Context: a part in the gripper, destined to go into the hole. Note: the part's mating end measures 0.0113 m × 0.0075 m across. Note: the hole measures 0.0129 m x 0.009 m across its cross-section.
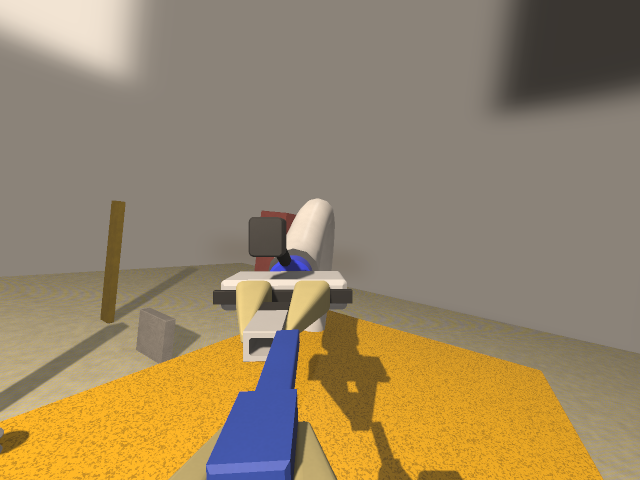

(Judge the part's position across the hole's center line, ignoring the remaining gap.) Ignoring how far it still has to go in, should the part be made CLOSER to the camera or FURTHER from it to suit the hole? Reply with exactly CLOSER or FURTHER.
FURTHER
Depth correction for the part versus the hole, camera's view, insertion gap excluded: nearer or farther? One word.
farther
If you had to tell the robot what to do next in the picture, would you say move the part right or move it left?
I'd say move it left.
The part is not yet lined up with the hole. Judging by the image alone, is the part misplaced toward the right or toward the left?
Toward the right
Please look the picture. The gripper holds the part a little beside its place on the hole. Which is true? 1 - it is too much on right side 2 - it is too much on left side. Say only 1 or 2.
1
